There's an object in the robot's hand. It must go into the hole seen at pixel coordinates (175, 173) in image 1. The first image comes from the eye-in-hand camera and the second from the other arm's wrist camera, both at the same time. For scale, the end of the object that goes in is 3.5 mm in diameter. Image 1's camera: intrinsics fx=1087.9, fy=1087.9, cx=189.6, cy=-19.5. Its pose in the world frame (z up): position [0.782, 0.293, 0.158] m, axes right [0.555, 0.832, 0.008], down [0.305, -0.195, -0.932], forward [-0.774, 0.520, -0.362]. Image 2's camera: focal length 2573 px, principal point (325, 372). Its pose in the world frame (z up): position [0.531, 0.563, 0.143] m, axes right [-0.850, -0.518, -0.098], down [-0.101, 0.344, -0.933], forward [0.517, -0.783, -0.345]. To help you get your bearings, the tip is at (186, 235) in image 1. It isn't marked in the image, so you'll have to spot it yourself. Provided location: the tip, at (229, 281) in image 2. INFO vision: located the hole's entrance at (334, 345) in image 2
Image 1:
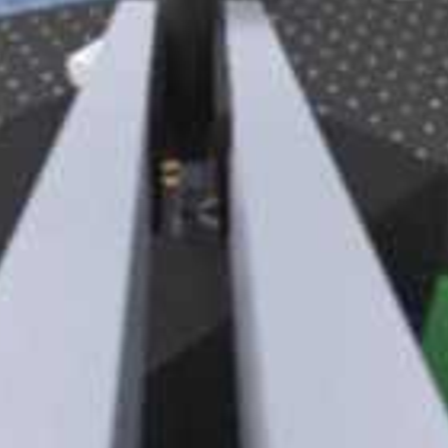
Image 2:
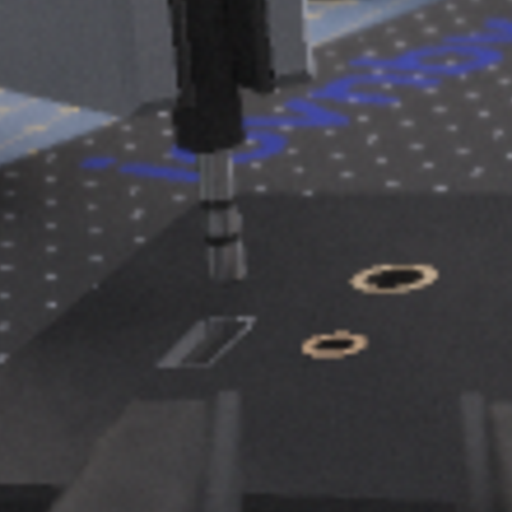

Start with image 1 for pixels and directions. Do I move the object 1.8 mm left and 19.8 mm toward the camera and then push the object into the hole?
Not yet. That move goes the wrong way. Shift the object 1.8 mm left and 19.8 mm away from the camera. Then push it straight in.
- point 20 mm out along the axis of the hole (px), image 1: (175, 63)
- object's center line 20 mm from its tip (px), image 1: (189, 114)
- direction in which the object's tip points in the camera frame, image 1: [-0.02, 0.93, 0.37]
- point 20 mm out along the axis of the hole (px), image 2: (312, 133)
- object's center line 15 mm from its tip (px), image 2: (209, 132)
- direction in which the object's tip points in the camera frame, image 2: [0.11, 0.93, 0.34]
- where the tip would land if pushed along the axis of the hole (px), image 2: (230, 295)
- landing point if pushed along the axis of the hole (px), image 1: (186, 244)

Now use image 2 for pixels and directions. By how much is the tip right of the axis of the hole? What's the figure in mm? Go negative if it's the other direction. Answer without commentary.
-9.2
